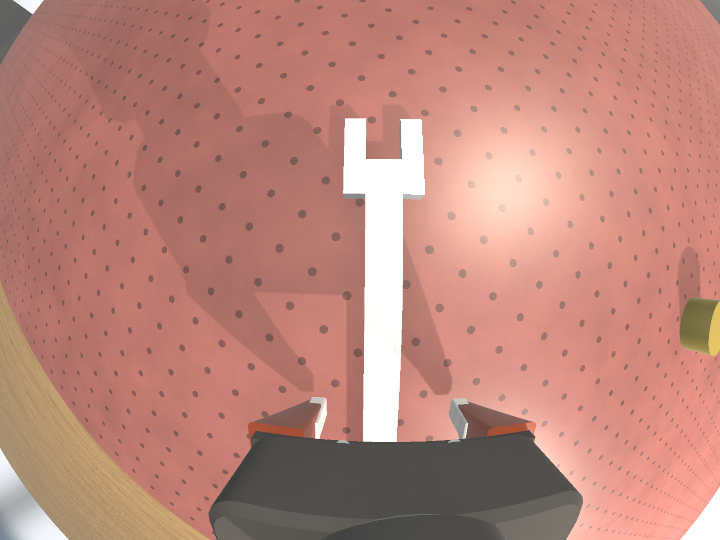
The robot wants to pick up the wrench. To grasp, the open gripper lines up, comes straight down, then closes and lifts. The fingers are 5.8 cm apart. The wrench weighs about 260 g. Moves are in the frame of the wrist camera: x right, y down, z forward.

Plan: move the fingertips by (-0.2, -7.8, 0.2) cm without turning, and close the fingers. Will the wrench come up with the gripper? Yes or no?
Yes

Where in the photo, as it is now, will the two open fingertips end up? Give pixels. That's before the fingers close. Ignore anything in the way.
(319, 237) and (450, 240)
